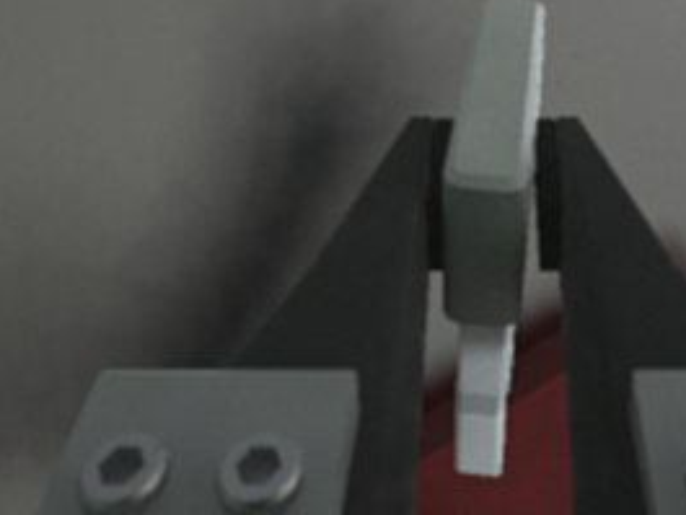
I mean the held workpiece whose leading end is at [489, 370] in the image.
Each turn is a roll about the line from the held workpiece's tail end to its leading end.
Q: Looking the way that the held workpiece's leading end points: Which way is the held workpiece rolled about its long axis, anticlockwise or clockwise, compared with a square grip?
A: clockwise
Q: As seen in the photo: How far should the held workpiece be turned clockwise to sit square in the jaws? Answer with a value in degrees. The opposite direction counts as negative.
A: -6
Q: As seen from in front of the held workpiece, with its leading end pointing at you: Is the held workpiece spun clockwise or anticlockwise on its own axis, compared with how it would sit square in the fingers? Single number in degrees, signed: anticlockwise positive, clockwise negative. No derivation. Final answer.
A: 6
